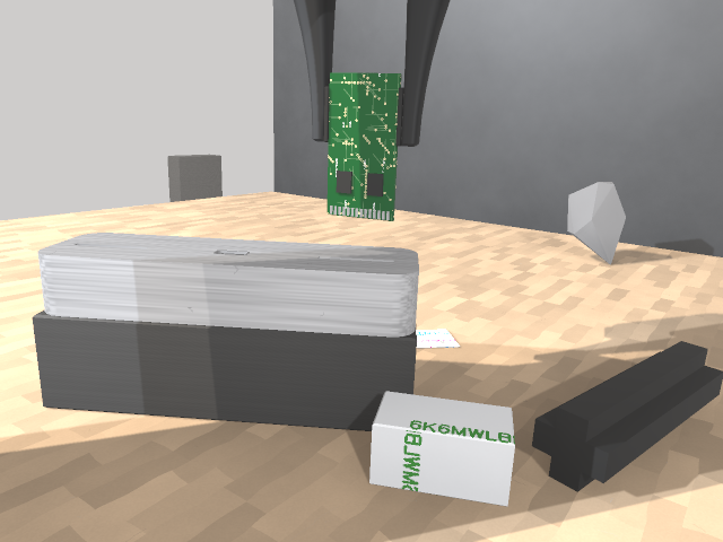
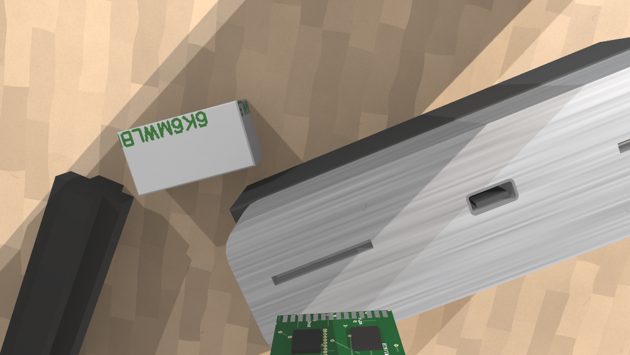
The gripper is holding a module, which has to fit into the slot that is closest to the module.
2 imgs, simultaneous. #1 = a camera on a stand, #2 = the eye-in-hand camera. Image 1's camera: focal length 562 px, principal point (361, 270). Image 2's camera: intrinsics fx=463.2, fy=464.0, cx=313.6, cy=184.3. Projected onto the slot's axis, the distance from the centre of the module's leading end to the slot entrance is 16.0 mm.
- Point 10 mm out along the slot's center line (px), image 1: (356, 235)
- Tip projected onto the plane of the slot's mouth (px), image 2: (332, 289)
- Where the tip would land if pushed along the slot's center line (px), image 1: (358, 254)
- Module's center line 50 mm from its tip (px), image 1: (364, 93)
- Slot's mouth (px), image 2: (322, 262)

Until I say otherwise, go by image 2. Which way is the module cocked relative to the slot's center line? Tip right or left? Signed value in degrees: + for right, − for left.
0

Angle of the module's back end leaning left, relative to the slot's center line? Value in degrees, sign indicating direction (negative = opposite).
0

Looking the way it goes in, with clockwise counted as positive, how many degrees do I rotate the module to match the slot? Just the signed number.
-19

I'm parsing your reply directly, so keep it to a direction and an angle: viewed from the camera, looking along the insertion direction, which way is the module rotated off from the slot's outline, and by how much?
clockwise 19°
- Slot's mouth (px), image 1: (356, 259)

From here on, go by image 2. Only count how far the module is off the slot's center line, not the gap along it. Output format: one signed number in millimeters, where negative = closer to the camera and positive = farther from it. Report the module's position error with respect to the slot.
8.6
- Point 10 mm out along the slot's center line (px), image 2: (322, 276)
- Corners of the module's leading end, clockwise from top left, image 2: (277, 315), (391, 309), (391, 314), (278, 320)
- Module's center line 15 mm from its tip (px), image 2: (336, 345)
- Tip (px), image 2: (334, 315)
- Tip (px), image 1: (359, 217)

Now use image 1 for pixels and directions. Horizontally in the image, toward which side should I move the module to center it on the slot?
The left.

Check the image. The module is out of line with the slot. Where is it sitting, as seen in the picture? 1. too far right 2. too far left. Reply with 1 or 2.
1
